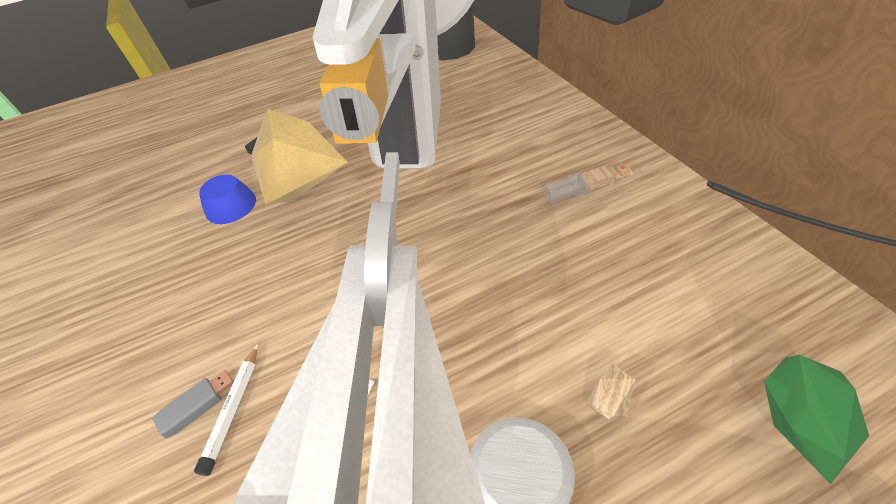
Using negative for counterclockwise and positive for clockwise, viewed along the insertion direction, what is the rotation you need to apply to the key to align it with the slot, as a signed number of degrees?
-5°

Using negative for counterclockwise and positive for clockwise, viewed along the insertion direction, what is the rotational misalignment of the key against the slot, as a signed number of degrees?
+5°

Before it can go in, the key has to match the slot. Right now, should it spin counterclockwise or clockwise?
counterclockwise

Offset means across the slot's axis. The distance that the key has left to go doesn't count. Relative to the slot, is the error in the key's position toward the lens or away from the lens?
Away from the lens

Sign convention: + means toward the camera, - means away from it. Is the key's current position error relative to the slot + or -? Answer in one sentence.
The error is -.

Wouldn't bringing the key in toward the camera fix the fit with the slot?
Yes

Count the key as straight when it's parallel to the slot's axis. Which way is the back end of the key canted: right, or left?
It's canted right.

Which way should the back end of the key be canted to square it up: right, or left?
It should be canted left.

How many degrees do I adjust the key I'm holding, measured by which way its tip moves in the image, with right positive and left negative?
3°

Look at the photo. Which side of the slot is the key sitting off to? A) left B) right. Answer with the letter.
B
